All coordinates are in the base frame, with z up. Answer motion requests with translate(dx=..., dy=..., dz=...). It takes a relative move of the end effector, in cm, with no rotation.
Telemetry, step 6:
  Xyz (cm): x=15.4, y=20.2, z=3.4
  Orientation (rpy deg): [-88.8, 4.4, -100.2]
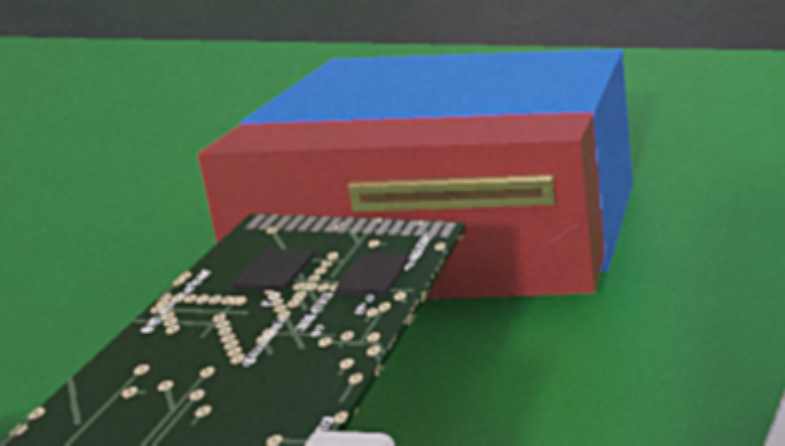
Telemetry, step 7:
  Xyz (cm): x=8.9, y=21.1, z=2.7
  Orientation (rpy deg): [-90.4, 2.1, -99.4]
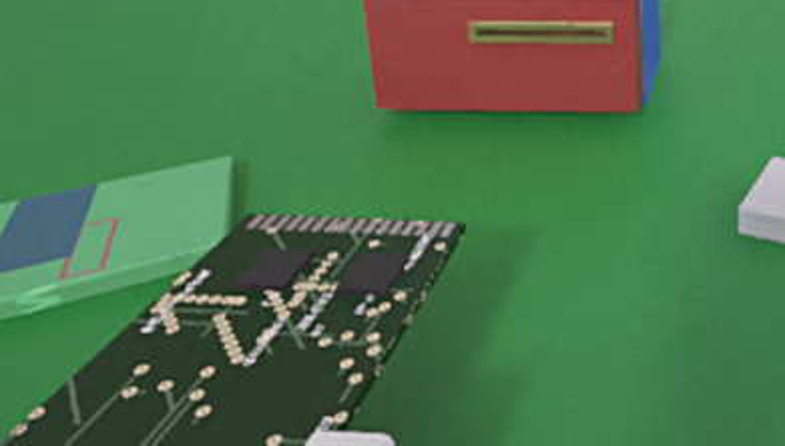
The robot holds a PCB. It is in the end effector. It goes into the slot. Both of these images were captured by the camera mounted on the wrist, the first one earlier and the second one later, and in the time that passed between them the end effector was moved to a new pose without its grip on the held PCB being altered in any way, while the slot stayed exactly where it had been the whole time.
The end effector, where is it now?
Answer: x=8.9, y=21.1, z=2.7
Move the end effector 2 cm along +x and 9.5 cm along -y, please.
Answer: translate(dx=2.0, dy=-9.5, dz=0.0)
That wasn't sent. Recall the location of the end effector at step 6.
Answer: x=15.4, y=20.2, z=3.4
